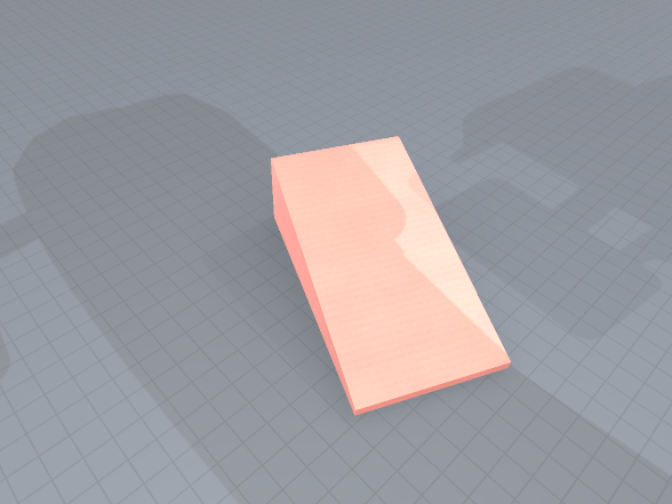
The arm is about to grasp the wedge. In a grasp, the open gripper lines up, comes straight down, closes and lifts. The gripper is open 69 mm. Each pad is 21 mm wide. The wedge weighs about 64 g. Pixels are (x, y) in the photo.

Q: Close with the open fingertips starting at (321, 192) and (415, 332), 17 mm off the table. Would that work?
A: No
